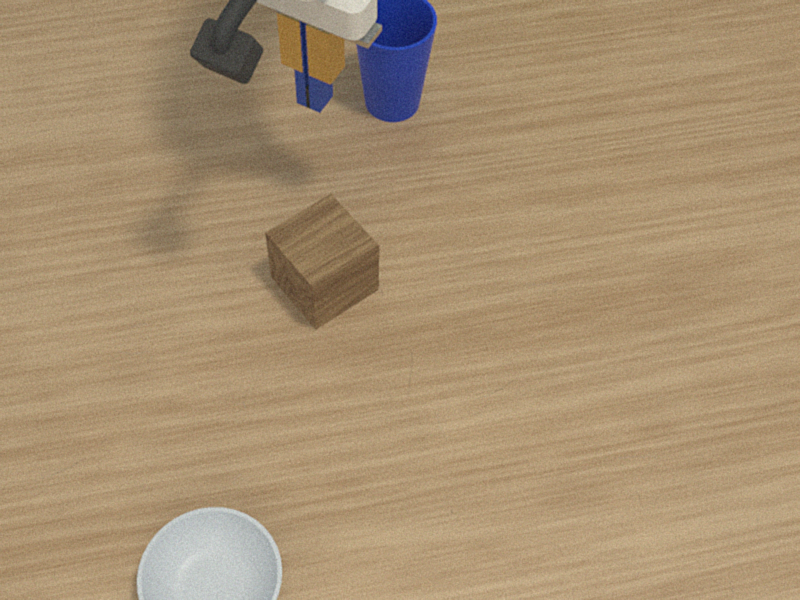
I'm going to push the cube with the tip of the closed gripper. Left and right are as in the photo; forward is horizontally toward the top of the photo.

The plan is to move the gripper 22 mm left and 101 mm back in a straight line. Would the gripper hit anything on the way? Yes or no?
No
